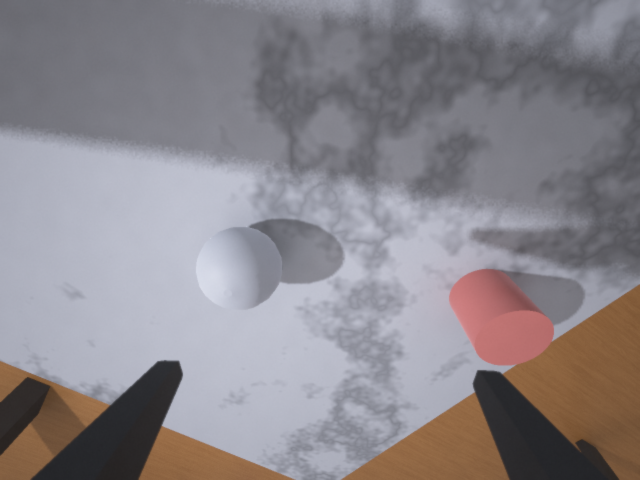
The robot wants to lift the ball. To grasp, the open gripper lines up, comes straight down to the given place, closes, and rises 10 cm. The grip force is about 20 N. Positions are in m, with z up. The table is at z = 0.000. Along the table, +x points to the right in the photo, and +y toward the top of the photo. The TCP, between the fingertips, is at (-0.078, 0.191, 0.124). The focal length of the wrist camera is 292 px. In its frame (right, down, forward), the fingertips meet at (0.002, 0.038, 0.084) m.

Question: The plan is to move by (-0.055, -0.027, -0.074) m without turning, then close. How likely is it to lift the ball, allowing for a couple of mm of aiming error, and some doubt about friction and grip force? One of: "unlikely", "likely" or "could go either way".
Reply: unlikely

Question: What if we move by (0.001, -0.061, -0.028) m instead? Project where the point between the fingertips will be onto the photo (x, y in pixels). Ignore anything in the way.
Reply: (328, 411)

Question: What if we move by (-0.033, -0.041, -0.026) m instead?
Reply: (250, 384)
